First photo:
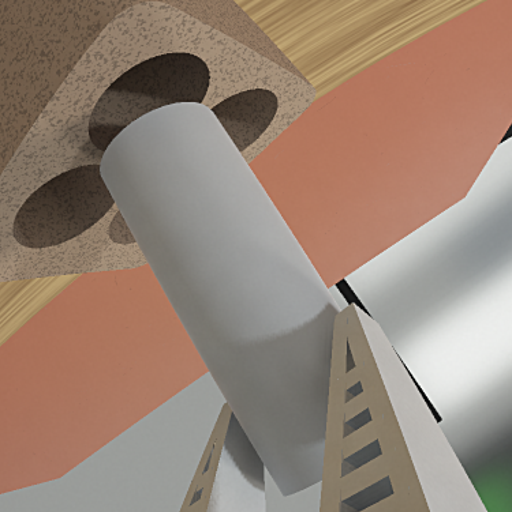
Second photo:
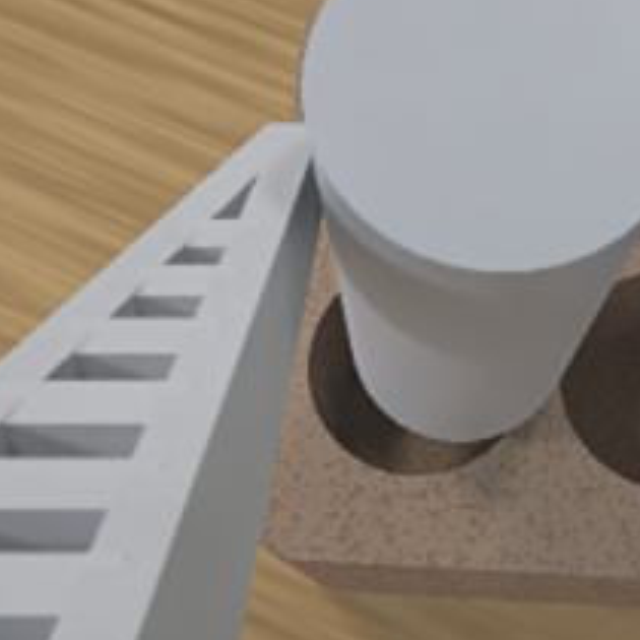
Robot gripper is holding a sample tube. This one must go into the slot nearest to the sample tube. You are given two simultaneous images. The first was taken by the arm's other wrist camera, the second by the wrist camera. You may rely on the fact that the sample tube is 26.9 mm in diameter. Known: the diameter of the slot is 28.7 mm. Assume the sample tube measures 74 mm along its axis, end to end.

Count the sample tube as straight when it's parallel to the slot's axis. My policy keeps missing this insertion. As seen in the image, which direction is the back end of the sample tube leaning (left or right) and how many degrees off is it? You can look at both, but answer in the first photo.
Left, 3 degrees

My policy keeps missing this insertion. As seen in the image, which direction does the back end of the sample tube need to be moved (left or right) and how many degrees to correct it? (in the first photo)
Right, 3 degrees

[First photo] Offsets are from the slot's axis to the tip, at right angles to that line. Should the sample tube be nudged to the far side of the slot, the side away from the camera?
No

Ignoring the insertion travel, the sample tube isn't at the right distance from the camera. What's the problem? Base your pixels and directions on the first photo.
It's too far from the camera.
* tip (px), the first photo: (156, 144)
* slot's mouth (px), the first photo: (150, 105)
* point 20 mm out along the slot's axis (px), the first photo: (199, 172)
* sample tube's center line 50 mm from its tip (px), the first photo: (277, 345)
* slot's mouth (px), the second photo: (420, 362)
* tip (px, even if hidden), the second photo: (461, 332)
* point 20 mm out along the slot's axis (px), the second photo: (412, 319)
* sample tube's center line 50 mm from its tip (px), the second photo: (482, 200)
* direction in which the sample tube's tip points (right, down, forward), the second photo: [-0.11, 0.38, 0.92]
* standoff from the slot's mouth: 6.3 mm
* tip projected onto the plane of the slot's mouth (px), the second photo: (462, 345)
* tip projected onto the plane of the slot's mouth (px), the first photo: (143, 124)
